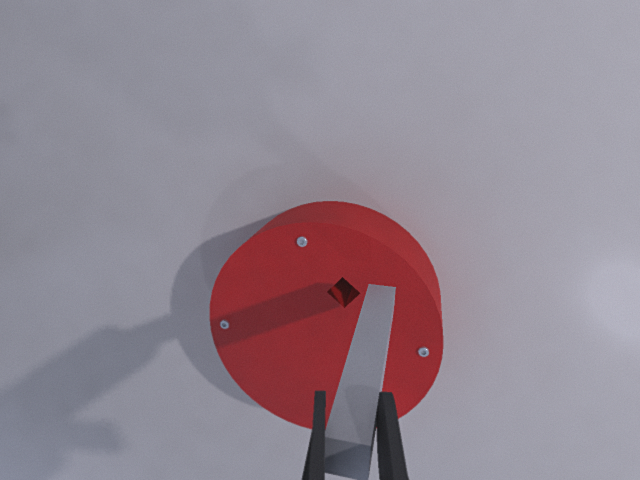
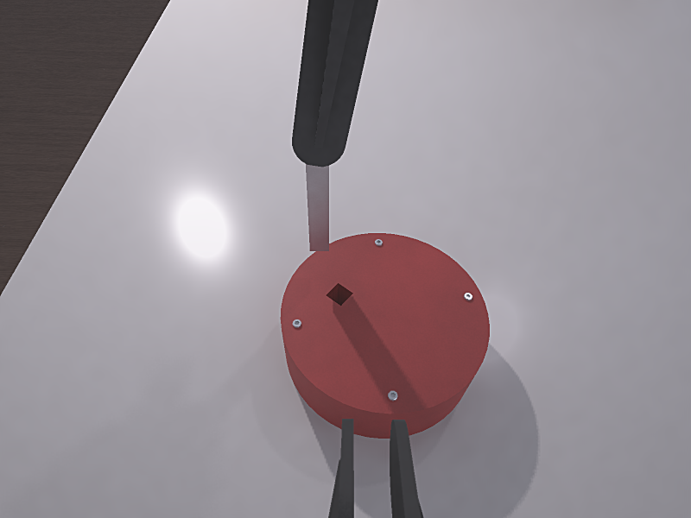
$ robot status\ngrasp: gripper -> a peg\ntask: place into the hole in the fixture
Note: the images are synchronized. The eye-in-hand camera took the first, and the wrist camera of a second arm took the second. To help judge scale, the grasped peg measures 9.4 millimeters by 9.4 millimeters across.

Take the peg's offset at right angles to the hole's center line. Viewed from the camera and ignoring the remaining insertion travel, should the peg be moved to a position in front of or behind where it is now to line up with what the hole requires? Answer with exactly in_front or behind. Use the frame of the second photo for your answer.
in_front
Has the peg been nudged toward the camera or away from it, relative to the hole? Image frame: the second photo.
Away from it
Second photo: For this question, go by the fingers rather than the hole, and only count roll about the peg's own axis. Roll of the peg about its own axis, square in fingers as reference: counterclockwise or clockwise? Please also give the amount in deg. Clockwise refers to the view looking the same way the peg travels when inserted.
clockwise, 1 deg
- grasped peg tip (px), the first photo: (381, 297)
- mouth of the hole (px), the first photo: (343, 292)
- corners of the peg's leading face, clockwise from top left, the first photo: (368, 283), (395, 287), (393, 311), (367, 307)
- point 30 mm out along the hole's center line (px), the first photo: (327, 331)
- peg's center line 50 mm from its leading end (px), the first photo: (360, 391)
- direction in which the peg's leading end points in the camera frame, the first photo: [0.22, -0.33, 0.92]
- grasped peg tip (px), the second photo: (319, 243)
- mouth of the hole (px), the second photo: (339, 294)
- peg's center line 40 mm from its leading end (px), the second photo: (318, 183)
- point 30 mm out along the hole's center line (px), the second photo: (340, 257)
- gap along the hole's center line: 19.8 mm
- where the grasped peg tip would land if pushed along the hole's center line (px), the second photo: (320, 267)
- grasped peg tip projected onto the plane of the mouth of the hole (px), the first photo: (386, 274)
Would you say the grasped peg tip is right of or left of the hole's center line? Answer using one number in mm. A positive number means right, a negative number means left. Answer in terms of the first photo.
+14.1
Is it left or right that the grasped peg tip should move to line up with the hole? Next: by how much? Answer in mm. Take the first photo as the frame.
left, 14.1 mm
